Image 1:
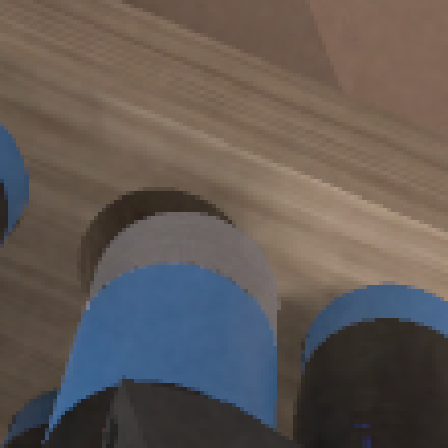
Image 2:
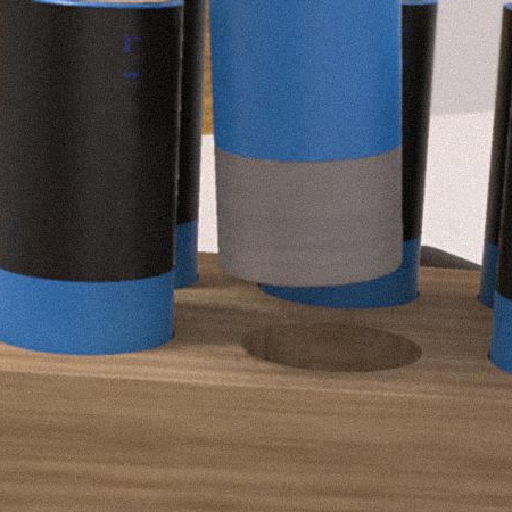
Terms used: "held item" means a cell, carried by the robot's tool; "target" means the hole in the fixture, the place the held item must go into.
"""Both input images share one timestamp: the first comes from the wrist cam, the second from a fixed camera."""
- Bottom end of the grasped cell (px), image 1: x=184, y=296
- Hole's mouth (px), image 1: x=165, y=271
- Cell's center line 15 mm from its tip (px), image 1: x=174, y=358
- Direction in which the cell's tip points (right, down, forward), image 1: [0.11, -0.29, 0.95]
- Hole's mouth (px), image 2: x=332, y=346
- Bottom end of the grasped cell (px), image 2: x=310, y=263
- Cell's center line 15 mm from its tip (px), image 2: x=307, y=134
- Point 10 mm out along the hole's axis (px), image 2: x=337, y=264
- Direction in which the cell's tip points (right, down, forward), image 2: [-0.02, 0.94, 0.34]
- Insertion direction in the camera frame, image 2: [-0.09, 0.95, 0.29]
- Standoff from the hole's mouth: 10.6 mm
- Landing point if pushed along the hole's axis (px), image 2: x=305, y=352
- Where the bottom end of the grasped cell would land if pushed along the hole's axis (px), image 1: x=198, y=257
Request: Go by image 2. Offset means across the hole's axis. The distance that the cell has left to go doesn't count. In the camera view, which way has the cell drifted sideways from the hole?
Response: To the left
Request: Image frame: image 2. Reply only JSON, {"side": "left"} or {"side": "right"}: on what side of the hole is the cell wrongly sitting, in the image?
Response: {"side": "left"}
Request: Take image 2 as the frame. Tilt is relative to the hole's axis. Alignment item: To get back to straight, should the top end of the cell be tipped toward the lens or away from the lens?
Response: The top end should be tipped 3° away from the lens.
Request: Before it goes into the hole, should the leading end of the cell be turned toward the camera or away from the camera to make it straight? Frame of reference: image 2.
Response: toward
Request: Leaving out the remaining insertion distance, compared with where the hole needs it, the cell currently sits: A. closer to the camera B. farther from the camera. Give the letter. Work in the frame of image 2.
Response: A
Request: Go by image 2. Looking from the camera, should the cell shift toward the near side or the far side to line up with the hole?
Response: Far side
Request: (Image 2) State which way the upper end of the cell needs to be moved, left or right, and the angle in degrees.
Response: Right, 4 degrees
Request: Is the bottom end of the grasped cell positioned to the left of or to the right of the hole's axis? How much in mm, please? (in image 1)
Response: Right, 3.1 mm
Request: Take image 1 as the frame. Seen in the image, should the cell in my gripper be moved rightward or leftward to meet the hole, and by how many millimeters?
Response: Leftward, 3.1 mm
